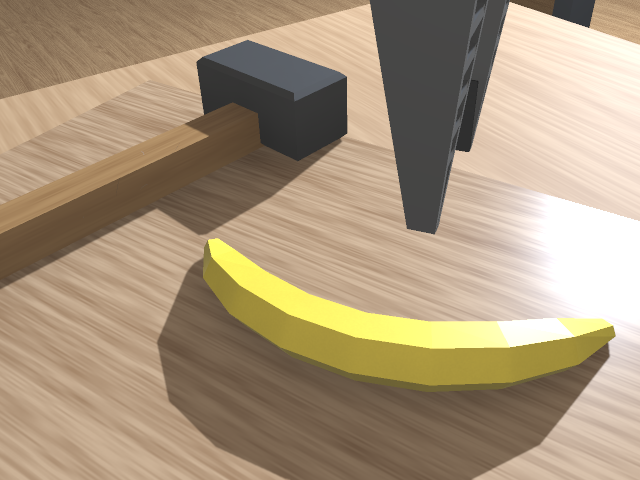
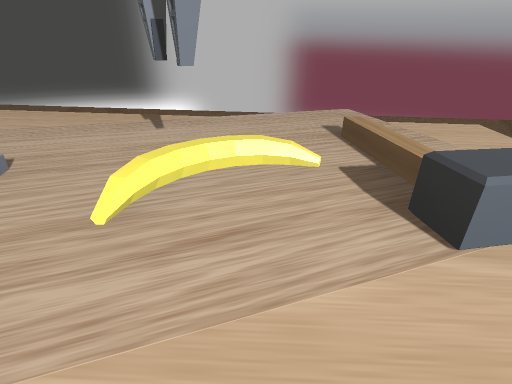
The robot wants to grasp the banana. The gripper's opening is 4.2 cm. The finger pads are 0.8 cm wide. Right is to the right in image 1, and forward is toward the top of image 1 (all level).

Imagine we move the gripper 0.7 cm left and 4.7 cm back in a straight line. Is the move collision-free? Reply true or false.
true
